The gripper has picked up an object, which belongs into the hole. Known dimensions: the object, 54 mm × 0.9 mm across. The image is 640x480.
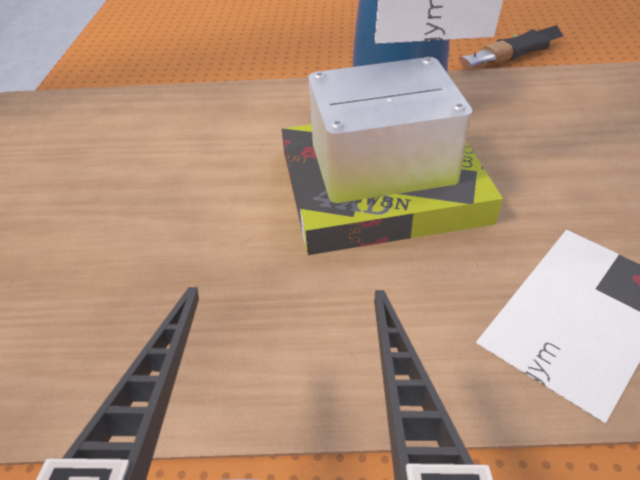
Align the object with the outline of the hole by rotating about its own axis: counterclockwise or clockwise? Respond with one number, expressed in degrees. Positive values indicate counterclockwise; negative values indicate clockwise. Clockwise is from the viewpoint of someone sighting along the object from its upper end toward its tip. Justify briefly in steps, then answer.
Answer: Across its tip, its midline runs from (378, 42) to (490, 36)
Matched to the hole, that would run from (378, 43) to (489, 35)
So it's rolled about 2° clockwise
Answer: 2

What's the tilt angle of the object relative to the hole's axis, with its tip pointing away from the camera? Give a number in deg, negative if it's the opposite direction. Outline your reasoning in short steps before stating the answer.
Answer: If it were straight, the object would be seen about 64° from end-on
It's seen about 66° from end-on
Its upper end leans 66 - 64 = 2° away from the camera, so its tip points towards the camera
Answer: -2

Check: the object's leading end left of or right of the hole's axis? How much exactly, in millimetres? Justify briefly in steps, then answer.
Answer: Tip at (435, 39), hole at (386, 95)
Gap along the axis ≈ 25.5 mm
Pushed straight in, it lands at (429, 91)
Its miss has a component of 41.6 px right
Scale that way ≈ 2.14 px/mm
Offset = 41.6 / 2.14 = 19.4 mm
Answer: 19.4 mm right

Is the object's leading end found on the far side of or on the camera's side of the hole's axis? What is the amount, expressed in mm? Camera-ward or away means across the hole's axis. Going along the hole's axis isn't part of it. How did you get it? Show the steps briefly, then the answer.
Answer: Tip at (435, 39), hole at (386, 95)
Gap along the axis ≈ 25.5 mm
Pushed straight in, it lands at (429, 91)
Its miss has a component of 6.5 px away from the camera
Scale that way ≈ 1.13 px/mm
Offset = 6.5 / 1.13 = 5.8 mm
Answer: 5.8 mm to the far side
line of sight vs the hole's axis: 59°
